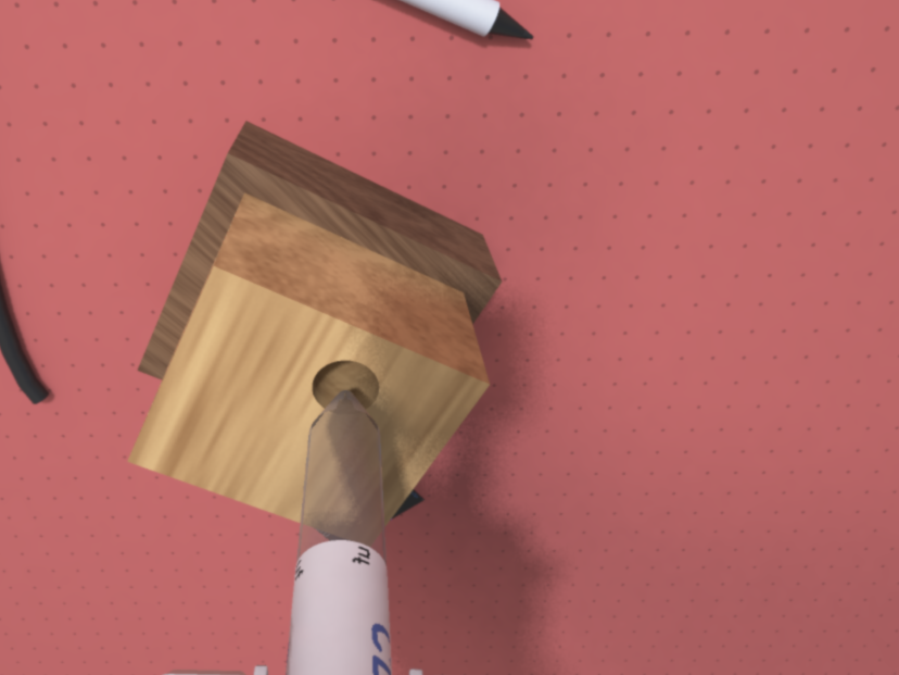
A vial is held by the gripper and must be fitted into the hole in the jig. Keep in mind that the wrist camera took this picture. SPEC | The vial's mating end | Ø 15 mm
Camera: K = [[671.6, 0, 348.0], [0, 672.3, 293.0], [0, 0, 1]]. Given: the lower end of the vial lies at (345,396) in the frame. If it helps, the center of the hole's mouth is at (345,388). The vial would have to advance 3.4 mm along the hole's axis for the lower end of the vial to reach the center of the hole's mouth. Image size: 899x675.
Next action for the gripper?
It's lined up and straight, so guide it straight in.
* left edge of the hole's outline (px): (311,387)
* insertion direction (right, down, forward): [0.01, -0.48, 0.88]
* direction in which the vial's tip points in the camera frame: [0.01, -0.48, 0.88]
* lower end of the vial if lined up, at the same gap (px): (345,397)
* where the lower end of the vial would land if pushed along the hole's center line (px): (345,387)
